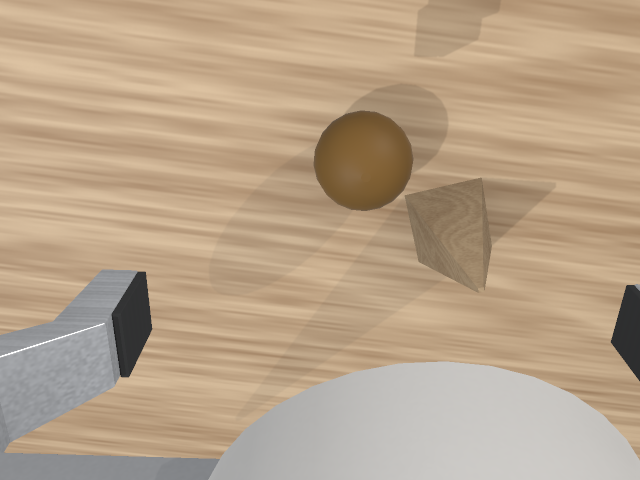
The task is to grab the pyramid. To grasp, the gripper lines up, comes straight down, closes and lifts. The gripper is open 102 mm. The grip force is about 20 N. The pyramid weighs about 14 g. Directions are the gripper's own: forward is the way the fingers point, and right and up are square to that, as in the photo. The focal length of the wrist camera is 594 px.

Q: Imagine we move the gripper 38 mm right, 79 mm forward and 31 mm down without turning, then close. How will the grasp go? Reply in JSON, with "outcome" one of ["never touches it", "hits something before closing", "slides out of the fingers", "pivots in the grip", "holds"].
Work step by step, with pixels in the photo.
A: Open fingertips: (323, 264) and (606, 271)
Their height above the table: 47 mm
Way in: clear.
The fingers overlap it by 13 mm from their tips.
Width at the pads: 10 mm
Once gripped, the pads press on it about 15° from head-on.
Weight: about 14 g
Center of mass: (456, 236), 0 mm horizontally from the middle of where it's gripped
The pads can hold that.
Answer: {"outcome": "holds"}

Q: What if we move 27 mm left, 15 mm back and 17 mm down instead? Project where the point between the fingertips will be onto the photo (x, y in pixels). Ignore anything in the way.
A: (255, 413)

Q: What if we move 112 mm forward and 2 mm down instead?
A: (359, 161)
